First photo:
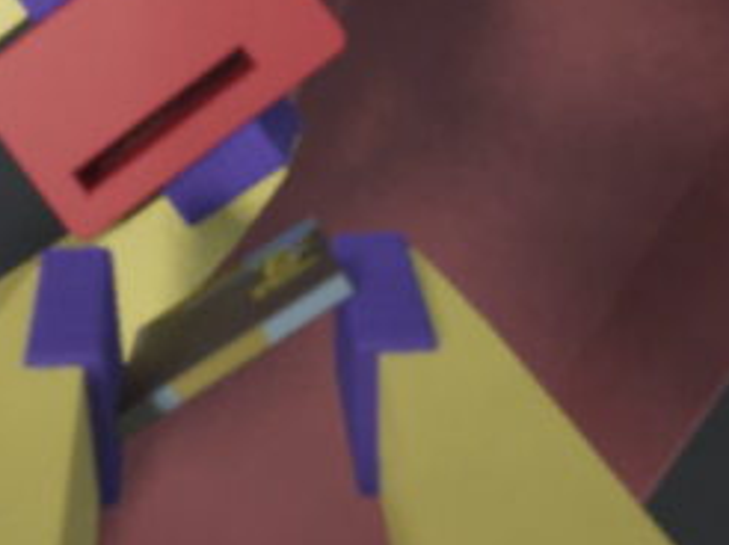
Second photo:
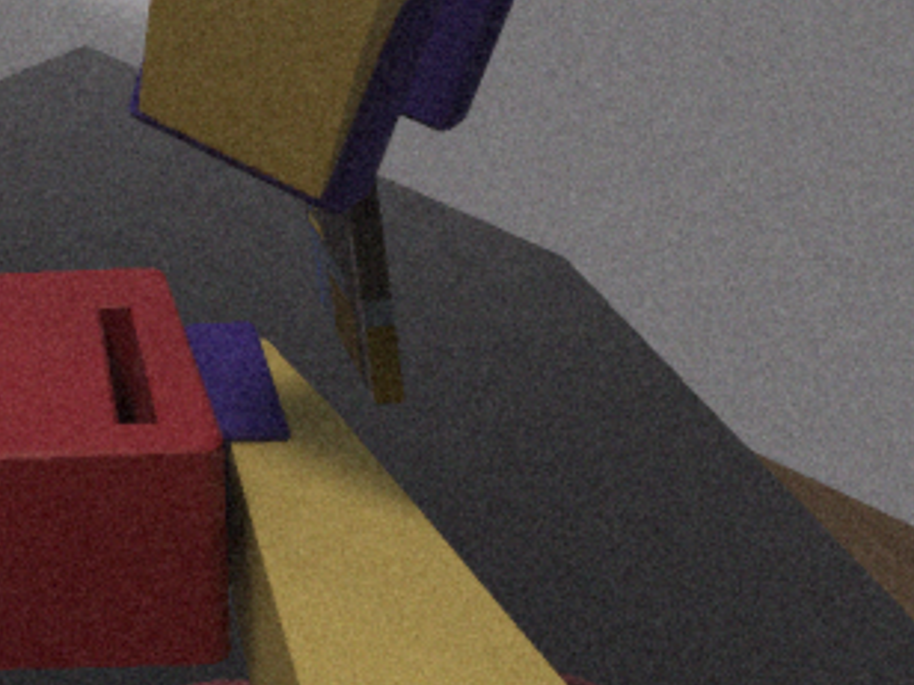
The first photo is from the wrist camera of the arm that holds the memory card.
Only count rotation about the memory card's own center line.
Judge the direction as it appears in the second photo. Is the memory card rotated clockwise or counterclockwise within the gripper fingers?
Counterclockwise

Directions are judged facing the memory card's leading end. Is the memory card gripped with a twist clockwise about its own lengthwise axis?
Yes
